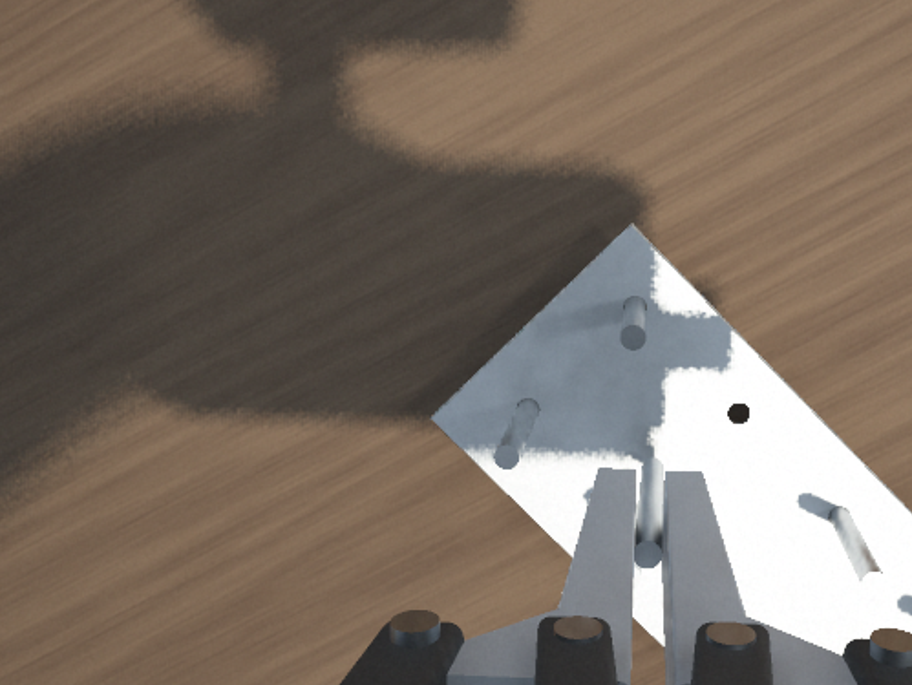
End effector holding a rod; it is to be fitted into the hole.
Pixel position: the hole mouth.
(739, 413)
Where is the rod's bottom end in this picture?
(652, 468)
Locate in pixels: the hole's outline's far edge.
(740, 424)
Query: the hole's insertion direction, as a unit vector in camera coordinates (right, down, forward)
[0.02, -0.15, 0.99]
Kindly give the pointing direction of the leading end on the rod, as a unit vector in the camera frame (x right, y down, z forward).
[0.04, -0.11, 0.99]
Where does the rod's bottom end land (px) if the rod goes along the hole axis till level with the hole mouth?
(652, 457)
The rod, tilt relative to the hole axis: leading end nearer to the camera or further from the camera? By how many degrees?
3° further
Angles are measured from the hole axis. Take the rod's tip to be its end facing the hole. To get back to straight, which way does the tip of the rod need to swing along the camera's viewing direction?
Toward the camera
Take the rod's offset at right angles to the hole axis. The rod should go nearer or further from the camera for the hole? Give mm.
Nearer, 6 mm.
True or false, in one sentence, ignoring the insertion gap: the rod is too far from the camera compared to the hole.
True, it is too far from the camera.
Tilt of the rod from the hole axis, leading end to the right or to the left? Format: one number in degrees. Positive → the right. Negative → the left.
1
